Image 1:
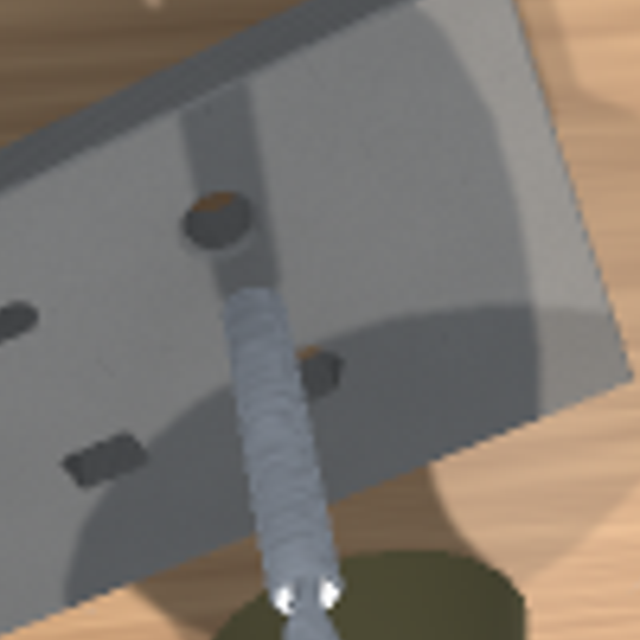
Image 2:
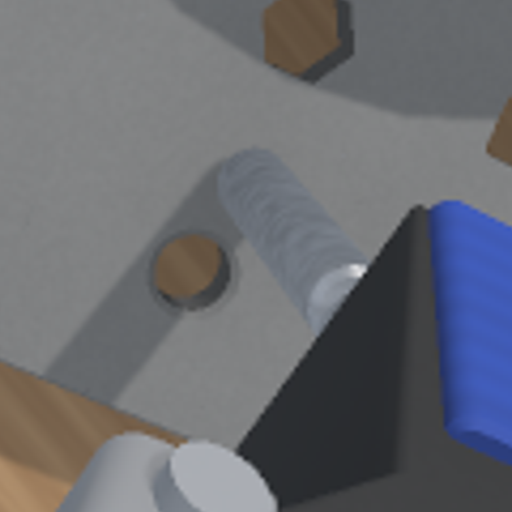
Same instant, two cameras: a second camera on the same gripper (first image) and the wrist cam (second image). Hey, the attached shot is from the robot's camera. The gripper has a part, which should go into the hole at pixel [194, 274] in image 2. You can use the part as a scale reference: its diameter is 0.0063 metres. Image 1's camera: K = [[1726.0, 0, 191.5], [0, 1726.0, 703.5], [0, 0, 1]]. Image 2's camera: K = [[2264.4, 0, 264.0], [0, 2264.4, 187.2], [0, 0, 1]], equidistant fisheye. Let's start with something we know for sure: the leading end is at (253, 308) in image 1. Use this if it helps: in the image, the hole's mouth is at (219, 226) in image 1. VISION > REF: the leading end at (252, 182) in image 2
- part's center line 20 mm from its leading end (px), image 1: (280, 456)
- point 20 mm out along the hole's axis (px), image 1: (257, 381)
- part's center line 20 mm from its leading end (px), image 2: (303, 246)
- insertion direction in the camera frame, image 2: [-0.20, -0.18, 0.96]
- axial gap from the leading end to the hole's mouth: 2 mm
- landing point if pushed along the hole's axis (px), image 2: (248, 178)
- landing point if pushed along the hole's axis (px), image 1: (250, 295)
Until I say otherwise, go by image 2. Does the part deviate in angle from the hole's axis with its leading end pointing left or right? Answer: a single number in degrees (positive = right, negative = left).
-0.2
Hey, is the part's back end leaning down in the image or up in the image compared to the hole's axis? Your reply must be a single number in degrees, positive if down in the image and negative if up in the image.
4.1
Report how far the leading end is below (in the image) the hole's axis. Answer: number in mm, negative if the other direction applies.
-8
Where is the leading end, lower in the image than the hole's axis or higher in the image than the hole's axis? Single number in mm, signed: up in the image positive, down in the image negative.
8
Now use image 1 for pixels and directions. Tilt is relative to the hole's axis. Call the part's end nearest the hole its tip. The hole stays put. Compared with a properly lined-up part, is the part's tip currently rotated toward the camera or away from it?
The tip is rotated 3.1° away from the camera.
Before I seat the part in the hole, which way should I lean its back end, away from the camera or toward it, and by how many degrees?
Away from the camera, by 3.1 degrees.
